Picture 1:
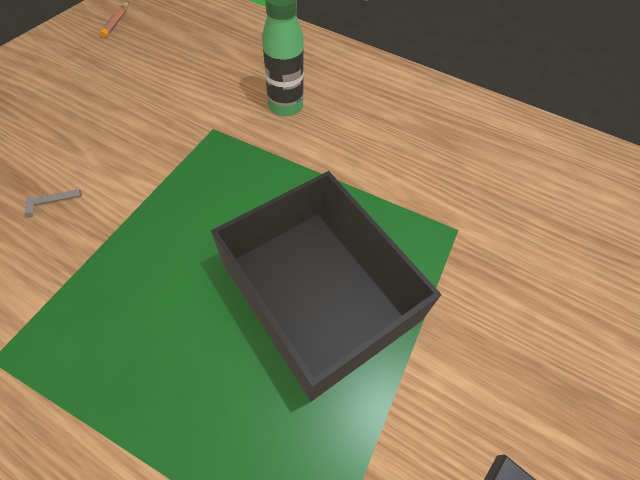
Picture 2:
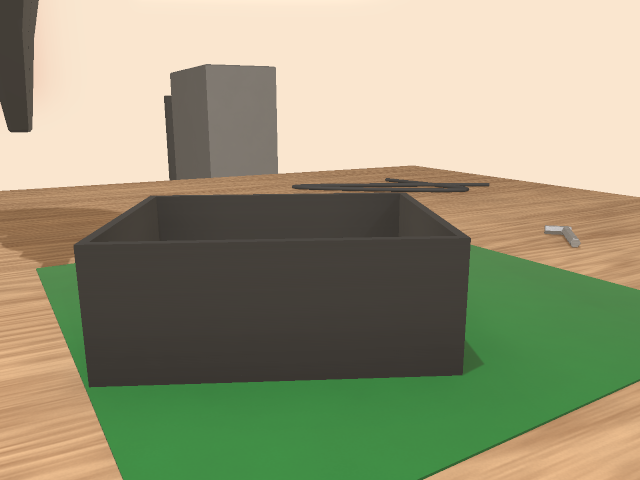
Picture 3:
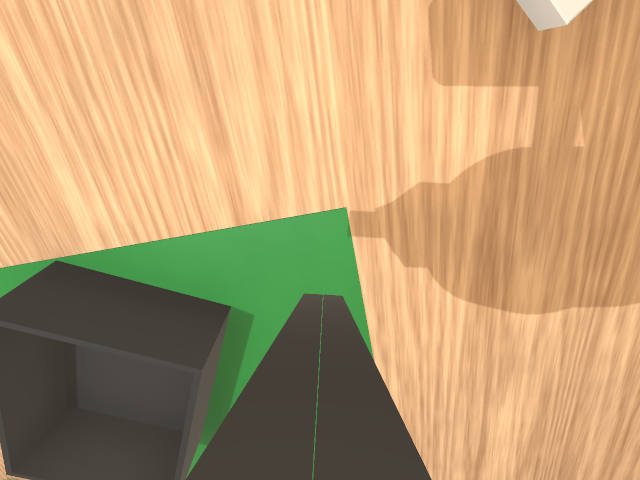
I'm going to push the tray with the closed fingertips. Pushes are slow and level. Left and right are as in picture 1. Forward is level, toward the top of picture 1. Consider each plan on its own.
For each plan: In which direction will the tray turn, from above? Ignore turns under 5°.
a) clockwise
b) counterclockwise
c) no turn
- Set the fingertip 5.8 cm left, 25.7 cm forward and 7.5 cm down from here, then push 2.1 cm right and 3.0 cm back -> c
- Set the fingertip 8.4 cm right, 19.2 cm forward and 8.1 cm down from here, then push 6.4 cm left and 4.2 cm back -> a
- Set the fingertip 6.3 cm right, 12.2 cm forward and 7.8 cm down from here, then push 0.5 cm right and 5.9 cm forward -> b
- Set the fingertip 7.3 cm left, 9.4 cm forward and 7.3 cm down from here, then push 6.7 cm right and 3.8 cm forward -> b
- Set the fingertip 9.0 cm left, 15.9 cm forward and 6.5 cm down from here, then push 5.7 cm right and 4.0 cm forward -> a
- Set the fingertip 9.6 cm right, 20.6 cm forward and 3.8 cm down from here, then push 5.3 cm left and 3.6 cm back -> a
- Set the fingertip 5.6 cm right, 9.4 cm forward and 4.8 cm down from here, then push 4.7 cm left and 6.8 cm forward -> c
